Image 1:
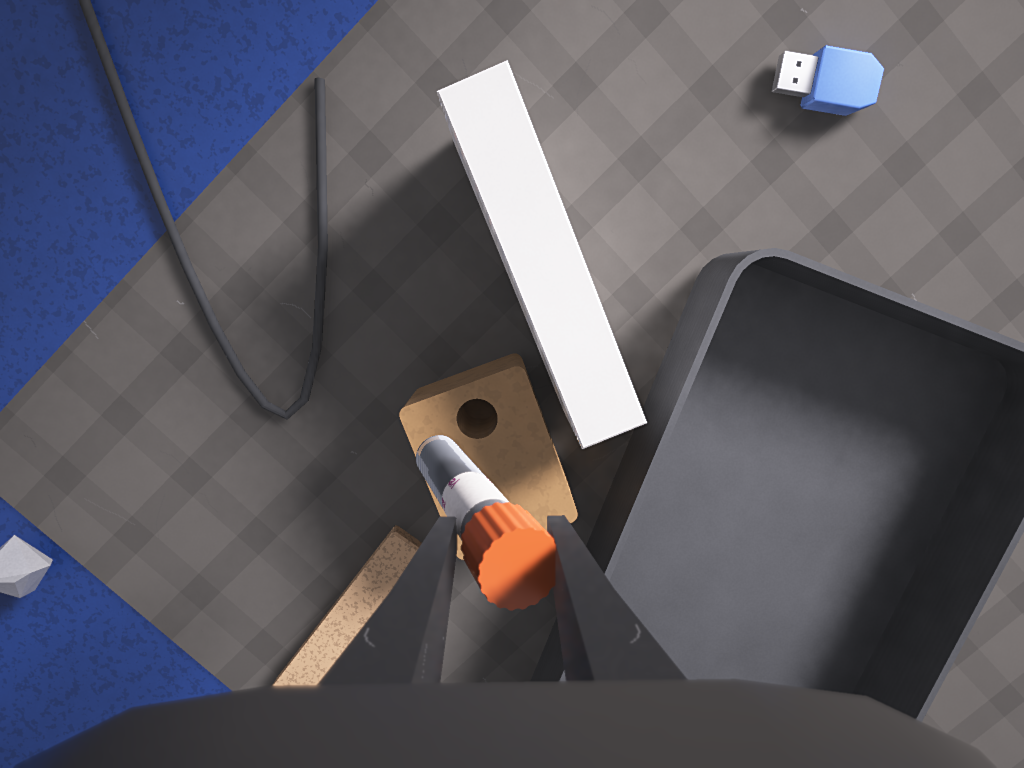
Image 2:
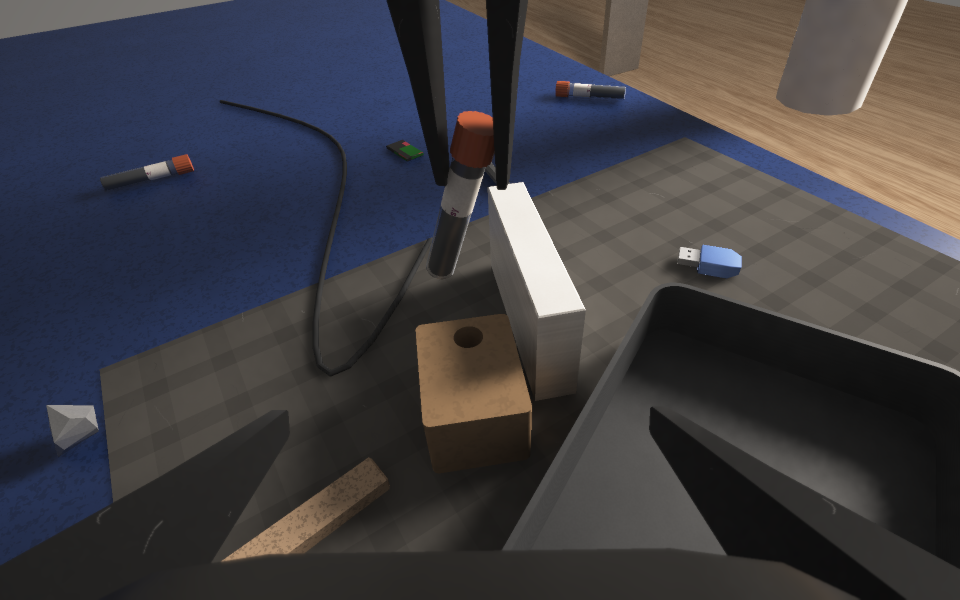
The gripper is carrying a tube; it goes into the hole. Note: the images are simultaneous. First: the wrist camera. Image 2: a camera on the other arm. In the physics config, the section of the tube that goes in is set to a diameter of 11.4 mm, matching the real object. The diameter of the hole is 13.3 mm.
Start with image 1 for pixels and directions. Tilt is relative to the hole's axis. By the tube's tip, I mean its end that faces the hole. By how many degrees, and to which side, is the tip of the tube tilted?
18° to the left
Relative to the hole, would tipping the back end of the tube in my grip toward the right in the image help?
No
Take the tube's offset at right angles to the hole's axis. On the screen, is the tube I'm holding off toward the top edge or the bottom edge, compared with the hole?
bottom
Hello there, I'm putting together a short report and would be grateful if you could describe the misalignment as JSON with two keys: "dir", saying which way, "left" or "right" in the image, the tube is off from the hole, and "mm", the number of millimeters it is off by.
{"dir": "left", "mm": 9.0}
